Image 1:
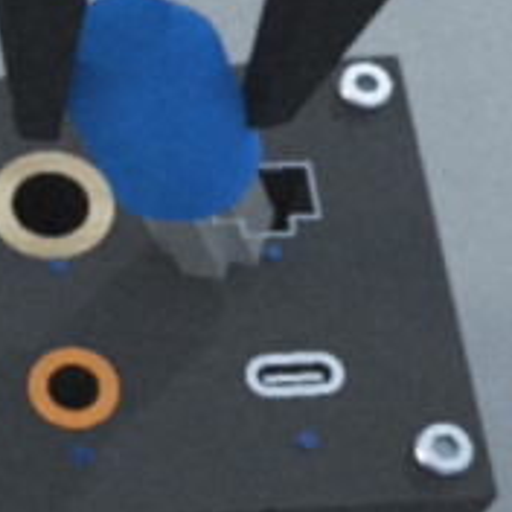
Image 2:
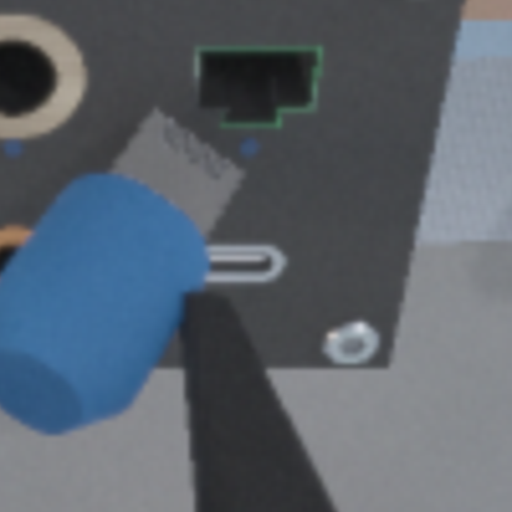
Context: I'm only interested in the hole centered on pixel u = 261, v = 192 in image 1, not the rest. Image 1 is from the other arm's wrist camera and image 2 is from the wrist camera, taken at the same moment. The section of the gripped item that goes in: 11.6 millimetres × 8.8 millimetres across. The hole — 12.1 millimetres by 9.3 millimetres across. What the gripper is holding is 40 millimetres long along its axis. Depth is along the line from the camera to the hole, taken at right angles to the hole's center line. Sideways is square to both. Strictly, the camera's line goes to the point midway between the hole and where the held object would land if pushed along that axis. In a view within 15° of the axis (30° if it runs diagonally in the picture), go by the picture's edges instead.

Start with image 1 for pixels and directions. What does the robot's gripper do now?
Swing the gripped item's back end 22.3° right and 10.4° to the far side, pivoting on its leading end. Turn it 26.6° counterclockwise, as seen from its back end. Shift the gripped item 3.2 mm right and 10.0 mm to the far side. Then guide it straight in.
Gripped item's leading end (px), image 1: [217, 234]
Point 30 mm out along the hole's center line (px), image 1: [324, 20]
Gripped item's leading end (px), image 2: [186, 159]
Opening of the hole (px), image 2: [256, 78]
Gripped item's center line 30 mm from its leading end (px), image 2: [73, 328]
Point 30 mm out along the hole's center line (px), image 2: [290, 260]
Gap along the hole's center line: 3.5 mm
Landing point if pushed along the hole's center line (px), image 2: [183, 140]
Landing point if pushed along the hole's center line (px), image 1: [212, 251]
